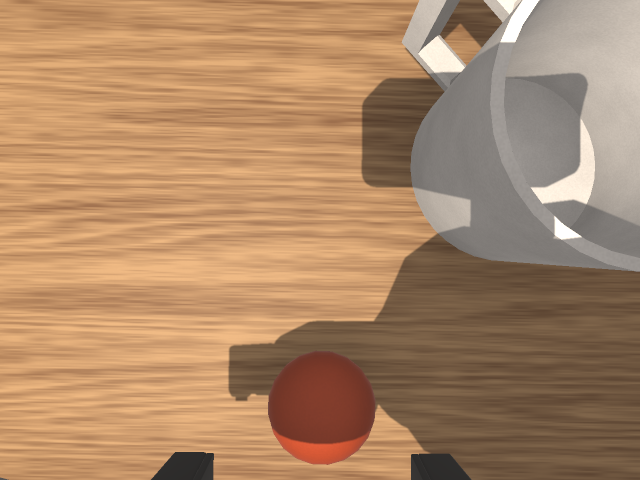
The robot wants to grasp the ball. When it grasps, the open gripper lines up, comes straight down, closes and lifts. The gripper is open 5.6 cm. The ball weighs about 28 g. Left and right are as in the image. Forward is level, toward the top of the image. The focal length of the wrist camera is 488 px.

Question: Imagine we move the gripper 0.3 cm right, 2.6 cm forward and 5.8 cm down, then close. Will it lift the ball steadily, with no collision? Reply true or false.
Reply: false
